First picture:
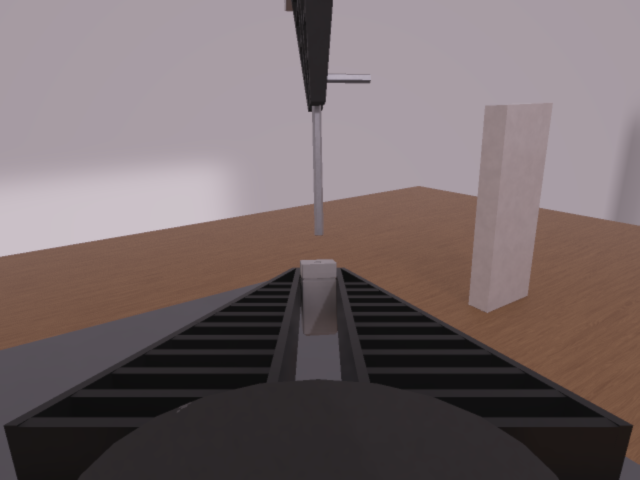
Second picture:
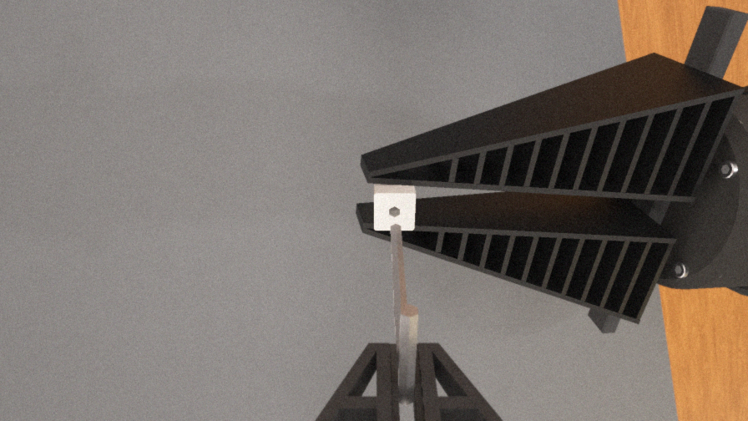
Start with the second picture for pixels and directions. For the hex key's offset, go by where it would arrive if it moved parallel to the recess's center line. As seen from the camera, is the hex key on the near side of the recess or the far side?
near
